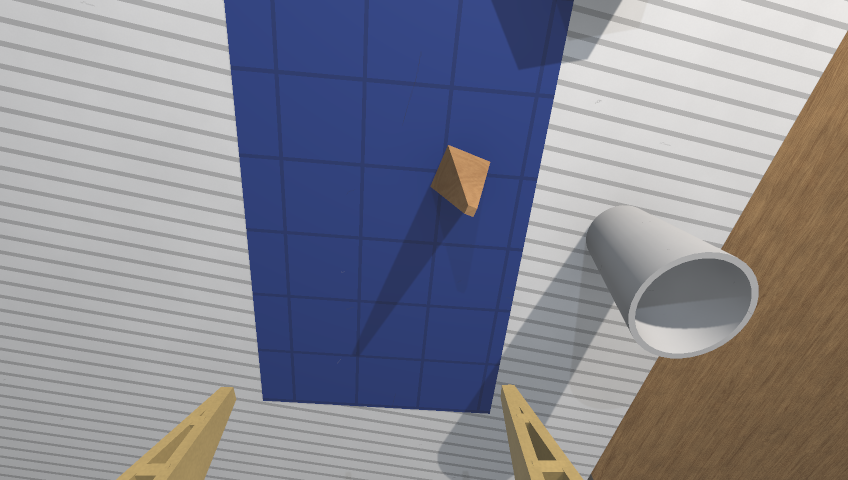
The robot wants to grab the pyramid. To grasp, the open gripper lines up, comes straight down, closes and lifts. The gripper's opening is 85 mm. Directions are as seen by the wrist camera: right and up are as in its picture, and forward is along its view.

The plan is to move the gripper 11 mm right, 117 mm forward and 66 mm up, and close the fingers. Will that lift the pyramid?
No

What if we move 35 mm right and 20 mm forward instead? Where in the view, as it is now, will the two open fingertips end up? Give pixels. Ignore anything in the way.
(355, 373) and (587, 371)

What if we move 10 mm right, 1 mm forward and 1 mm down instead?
(265, 395) and (530, 393)
